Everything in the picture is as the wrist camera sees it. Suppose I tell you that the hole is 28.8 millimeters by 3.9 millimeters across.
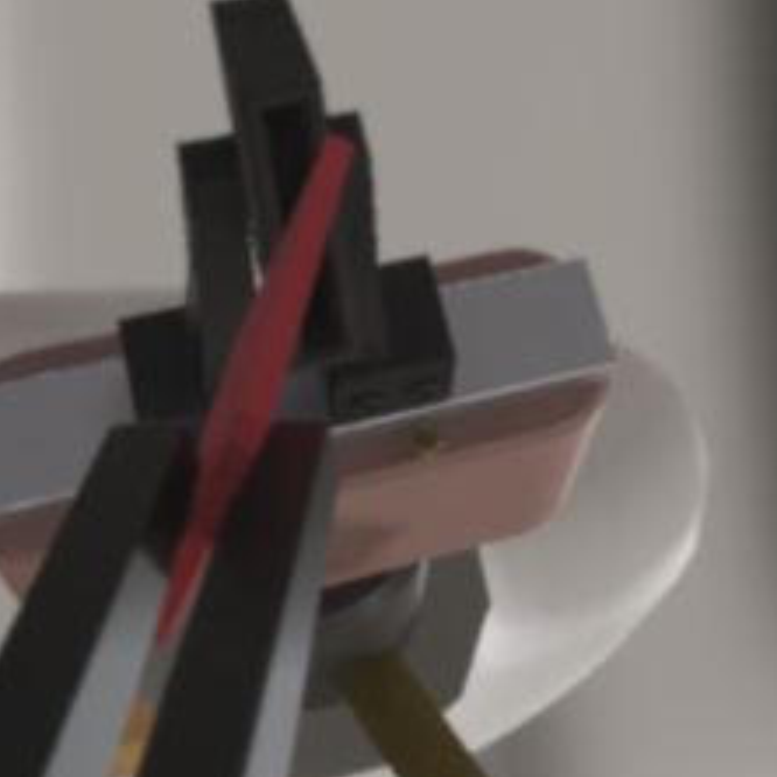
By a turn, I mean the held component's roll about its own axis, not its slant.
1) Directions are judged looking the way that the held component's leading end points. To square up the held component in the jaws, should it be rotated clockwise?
no
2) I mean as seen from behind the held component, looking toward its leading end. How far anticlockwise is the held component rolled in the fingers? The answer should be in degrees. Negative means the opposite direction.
-27
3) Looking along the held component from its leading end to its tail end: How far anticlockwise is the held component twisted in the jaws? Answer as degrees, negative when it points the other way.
27
